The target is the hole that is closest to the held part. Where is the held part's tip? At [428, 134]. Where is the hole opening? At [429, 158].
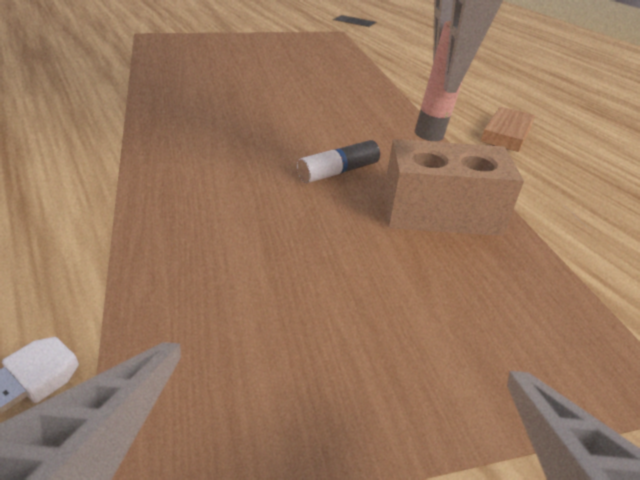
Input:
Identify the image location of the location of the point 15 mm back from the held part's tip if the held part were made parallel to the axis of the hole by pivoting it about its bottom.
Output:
[435, 104]

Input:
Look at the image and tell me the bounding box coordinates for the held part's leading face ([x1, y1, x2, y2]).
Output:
[414, 127, 443, 142]

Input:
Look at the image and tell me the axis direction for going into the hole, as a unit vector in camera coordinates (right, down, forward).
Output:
[-0.06, 0.78, 0.62]

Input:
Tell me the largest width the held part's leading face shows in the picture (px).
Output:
30 px

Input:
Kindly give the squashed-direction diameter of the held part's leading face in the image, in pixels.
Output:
13 px

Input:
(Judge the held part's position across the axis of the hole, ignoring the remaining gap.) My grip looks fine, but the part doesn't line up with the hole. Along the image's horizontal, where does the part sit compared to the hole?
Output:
To the left of it.

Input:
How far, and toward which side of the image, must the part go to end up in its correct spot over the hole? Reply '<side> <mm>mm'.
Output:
right 2.6mm

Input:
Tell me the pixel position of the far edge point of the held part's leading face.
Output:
[430, 128]

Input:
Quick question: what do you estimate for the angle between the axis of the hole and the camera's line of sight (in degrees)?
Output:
62 degrees

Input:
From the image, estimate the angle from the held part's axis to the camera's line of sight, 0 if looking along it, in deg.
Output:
64 degrees

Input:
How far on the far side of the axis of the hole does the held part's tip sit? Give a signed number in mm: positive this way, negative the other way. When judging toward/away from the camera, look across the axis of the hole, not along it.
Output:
-1.0

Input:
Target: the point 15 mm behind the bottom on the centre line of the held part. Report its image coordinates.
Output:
[437, 105]

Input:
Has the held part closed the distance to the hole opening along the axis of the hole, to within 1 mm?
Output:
No

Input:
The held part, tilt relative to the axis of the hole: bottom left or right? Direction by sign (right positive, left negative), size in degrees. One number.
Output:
-4

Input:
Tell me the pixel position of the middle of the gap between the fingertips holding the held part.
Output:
[443, 81]

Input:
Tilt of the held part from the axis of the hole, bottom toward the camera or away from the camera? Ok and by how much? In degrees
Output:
Away, 1 degree

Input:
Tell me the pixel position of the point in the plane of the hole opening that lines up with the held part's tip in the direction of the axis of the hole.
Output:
[423, 158]

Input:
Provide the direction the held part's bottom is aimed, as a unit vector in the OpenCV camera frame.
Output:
[-0.12, 0.76, 0.64]
